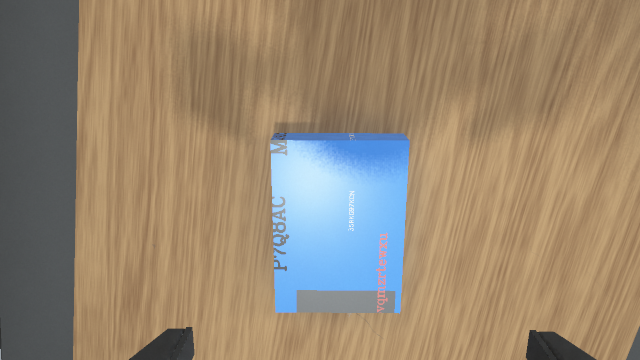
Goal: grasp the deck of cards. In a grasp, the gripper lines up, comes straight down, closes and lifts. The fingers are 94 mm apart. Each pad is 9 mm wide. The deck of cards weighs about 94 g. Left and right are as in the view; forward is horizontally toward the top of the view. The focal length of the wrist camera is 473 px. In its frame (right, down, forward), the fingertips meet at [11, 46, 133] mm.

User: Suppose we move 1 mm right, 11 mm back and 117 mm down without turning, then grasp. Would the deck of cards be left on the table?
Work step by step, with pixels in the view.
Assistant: Open fingertips: [255, 224] and [434, 225]
Their height above the table: 9 mm
Way in: clear.
The fingers overlap it by 9 mm from their tips.
Width at the pads: 66 mm
Once gripped, the pads press on it head-on.
Weight: about 94 g
Center of mass: [338, 224], 1 mm horizontally from the middle of where it's gripped
The pads can hold that.
Answer: No
